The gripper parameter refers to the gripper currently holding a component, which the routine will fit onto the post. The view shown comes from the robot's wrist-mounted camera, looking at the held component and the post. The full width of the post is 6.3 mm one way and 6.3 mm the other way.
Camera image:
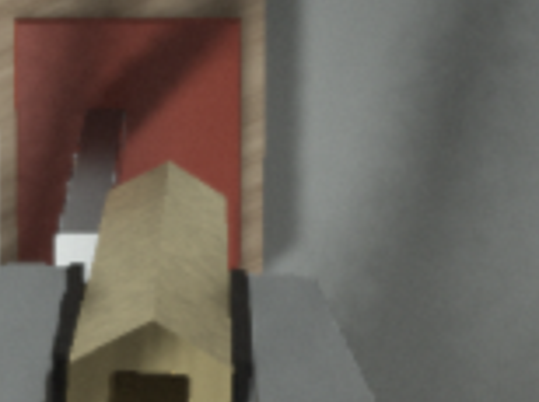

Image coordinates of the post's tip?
(81, 258)

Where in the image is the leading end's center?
(165, 227)

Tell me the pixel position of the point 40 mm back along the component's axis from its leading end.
(149, 391)

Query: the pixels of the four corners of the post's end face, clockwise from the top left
(56, 234), (106, 234), (106, 281), (56, 282)

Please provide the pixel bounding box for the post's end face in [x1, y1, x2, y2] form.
[56, 234, 106, 282]

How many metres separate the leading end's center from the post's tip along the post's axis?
0.017 m

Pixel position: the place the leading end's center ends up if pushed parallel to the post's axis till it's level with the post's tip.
(168, 166)

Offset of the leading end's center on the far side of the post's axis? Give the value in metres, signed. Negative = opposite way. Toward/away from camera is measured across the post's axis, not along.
-0.014

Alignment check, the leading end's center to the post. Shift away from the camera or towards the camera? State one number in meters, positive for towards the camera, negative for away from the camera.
-0.014

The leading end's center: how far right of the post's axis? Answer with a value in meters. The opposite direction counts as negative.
0.009

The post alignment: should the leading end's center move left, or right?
Left

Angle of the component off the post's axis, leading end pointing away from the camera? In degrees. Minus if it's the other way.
6
